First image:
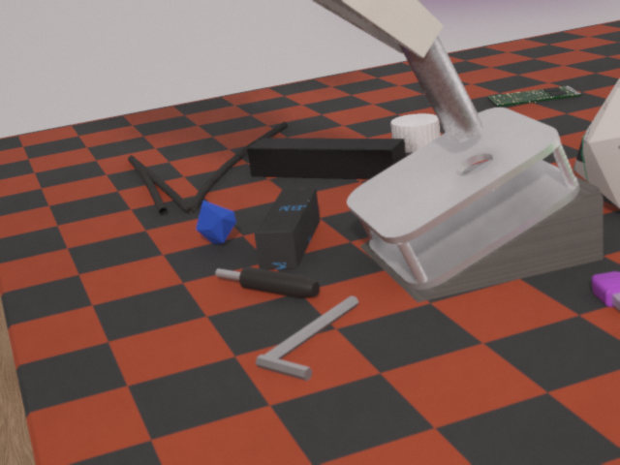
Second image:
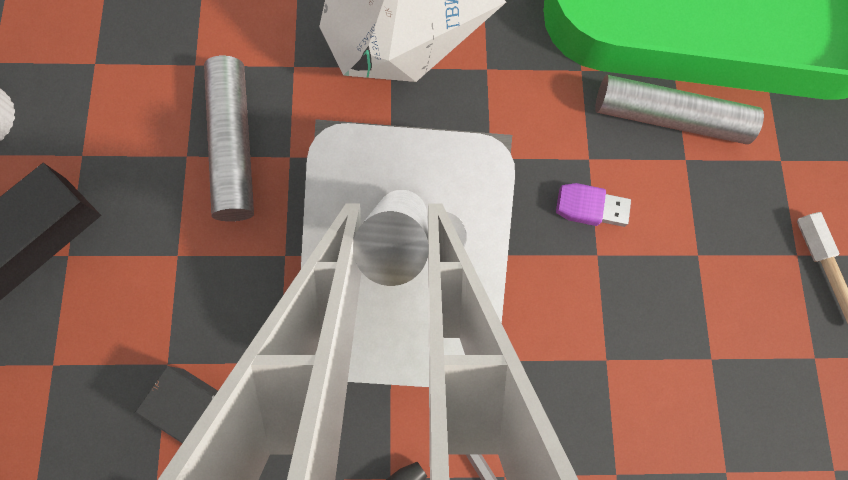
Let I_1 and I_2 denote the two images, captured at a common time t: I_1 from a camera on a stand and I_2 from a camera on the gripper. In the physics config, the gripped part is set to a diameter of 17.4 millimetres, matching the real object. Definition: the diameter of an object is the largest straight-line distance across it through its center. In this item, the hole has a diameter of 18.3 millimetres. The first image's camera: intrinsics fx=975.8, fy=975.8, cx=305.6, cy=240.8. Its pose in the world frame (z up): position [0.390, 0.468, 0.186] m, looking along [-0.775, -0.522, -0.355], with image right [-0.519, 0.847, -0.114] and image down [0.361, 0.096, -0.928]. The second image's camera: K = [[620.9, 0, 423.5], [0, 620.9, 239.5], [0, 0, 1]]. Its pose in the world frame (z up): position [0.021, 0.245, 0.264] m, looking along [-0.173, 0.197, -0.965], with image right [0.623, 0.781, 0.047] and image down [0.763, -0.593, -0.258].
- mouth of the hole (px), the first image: (474, 164)
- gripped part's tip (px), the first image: (466, 132)
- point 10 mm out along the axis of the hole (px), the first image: (466, 146)
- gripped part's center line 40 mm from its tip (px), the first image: (429, 61)
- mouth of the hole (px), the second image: (441, 236)
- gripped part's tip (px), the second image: (401, 215)
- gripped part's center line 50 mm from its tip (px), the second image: (395, 235)
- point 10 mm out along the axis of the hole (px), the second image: (442, 239)
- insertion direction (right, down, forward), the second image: [-0.02, -0.11, 0.99]
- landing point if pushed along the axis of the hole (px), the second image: (402, 213)
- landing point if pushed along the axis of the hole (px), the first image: (473, 149)

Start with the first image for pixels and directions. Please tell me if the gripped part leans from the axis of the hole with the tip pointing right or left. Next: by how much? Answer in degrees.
right, 2°

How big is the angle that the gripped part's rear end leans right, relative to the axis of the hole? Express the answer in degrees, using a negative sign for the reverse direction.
-2

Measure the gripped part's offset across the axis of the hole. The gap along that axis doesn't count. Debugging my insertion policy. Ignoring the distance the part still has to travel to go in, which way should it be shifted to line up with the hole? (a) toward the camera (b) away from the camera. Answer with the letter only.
a

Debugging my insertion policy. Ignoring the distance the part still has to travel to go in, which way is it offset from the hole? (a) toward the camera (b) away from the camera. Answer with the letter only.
b

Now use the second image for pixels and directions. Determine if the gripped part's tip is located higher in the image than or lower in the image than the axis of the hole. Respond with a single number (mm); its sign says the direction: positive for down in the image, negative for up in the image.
-8.4

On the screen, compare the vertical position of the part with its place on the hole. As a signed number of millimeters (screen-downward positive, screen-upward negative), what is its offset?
-8.4 mm

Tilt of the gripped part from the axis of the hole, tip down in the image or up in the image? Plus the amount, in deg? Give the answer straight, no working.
up, 2°
